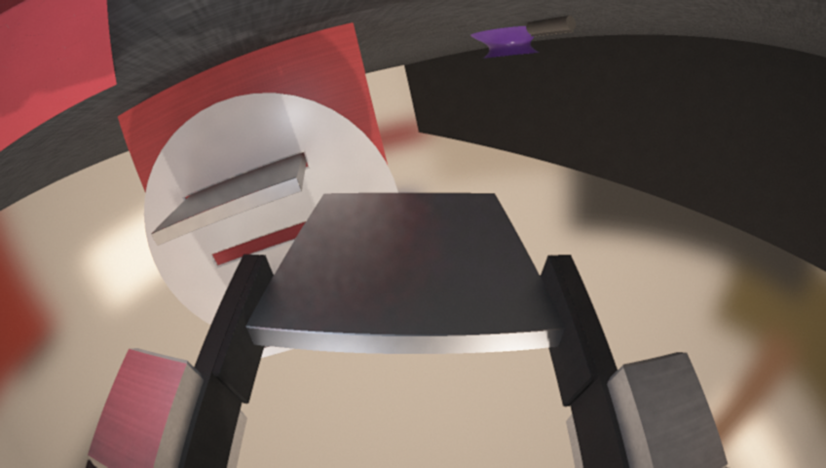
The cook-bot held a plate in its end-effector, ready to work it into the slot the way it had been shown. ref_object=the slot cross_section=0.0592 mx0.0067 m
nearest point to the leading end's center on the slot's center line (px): [255, 289]
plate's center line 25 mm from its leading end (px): [407, 235]
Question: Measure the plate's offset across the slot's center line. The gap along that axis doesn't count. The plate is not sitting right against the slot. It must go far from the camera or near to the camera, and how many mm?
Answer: Far from the camera, by 29.1 mm.
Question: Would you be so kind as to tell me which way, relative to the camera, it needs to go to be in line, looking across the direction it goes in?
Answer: Away from the camera
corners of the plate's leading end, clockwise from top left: [324, 193], [494, 192], [493, 206], [325, 206]
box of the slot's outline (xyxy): [210, 215, 329, 266]
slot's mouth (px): [267, 242]
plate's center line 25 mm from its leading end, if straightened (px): [433, 228]
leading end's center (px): [409, 199]
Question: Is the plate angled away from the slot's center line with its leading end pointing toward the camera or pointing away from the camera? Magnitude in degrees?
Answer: 5 degrees toward
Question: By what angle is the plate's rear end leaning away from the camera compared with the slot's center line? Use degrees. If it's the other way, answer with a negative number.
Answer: 5
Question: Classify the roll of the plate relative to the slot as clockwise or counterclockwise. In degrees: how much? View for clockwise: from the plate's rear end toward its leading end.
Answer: 12 degrees clockwise
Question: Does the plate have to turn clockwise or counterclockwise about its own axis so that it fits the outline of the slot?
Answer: counterclockwise
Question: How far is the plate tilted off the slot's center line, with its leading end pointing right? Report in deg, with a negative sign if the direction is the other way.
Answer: 16
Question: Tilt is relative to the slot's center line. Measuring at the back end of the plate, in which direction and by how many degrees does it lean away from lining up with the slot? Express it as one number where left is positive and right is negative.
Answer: +16°
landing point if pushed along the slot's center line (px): [386, 171]
